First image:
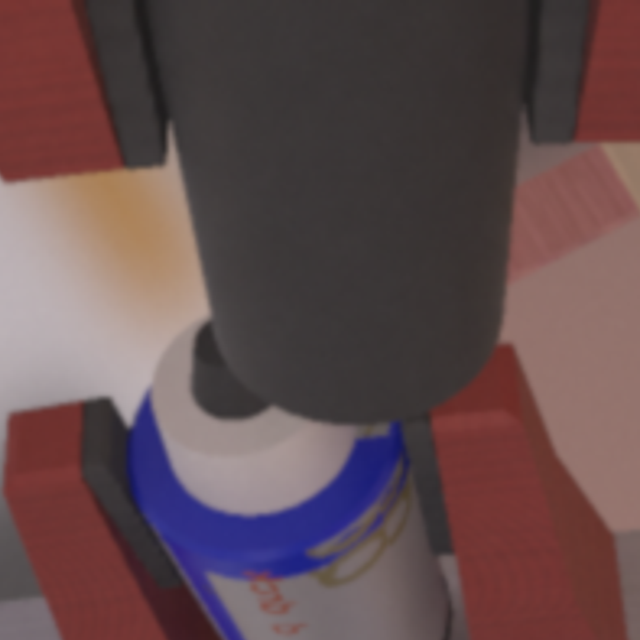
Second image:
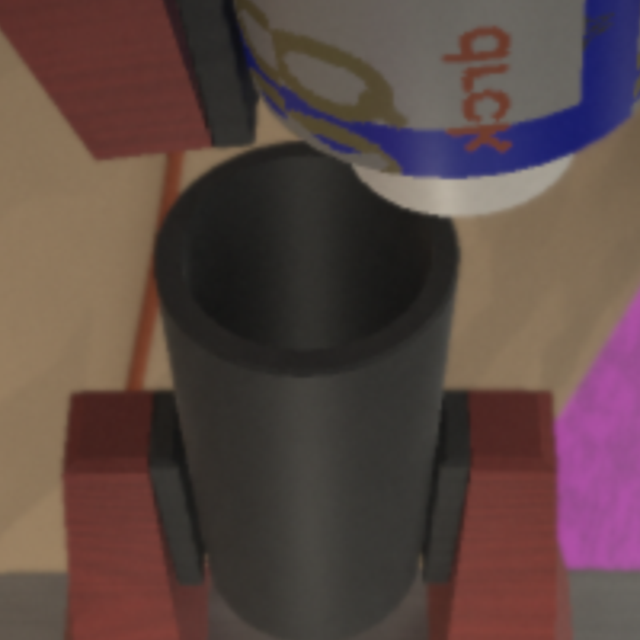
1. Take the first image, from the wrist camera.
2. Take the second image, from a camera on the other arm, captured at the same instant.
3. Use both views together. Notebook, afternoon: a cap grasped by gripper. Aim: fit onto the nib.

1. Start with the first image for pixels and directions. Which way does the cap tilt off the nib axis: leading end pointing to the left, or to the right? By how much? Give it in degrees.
left, 7°
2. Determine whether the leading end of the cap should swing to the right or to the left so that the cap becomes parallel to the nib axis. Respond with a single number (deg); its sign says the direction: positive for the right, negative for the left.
7
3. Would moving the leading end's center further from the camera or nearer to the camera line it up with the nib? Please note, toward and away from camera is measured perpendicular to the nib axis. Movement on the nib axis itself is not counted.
further
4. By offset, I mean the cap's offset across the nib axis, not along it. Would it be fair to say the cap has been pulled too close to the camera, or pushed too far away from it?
pulled
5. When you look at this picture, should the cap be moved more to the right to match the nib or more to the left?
left
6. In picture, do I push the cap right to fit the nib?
No
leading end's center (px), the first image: (358, 307)
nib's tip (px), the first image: (223, 340)
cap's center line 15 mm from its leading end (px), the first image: (349, 154)
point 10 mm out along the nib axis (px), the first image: (187, 253)
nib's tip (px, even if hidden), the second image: (464, 186)
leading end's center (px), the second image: (306, 247)
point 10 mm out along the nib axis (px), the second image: (469, 284)
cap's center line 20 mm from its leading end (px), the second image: (310, 414)
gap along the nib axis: 3 mm
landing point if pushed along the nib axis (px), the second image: (299, 212)
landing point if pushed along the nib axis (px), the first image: (365, 336)
